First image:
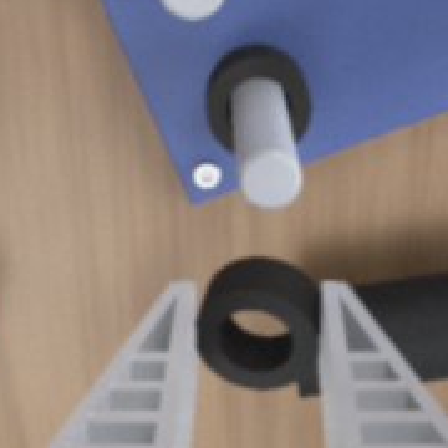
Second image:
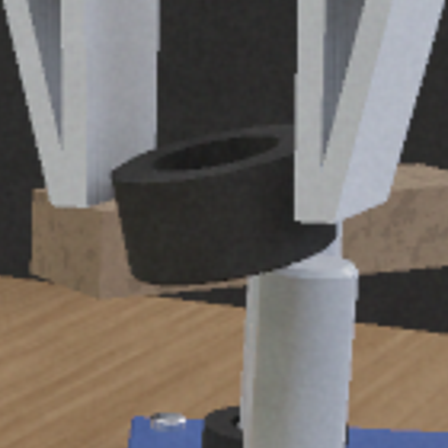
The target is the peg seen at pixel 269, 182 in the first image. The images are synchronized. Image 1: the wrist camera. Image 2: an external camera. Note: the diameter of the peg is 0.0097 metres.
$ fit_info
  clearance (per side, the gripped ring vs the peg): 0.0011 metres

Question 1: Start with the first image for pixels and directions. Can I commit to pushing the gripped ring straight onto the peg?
No. Tilt the gripped ring's rear end 13° right and 6° to the near side, pivoting on its leading end. Move the gripped ring 0.33 cm right and 1.94 cm to the near side. Then push it straight on.
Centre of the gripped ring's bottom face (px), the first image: (264, 306)
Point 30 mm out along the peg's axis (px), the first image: (283, 270)
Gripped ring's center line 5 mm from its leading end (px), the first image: (259, 324)
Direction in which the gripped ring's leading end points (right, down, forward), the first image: [0.16, -0.61, 0.77]
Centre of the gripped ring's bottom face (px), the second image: (234, 254)
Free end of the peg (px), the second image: (309, 261)
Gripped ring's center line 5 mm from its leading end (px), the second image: (224, 201)
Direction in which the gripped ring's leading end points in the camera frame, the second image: [0.20, 0.91, 0.36]
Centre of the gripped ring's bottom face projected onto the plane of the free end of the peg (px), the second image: (231, 295)
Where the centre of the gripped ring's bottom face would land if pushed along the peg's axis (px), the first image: (263, 294)
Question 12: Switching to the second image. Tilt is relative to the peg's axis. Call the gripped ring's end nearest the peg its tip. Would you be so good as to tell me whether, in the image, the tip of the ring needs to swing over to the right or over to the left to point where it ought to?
It needs to swing 13° over to the left.
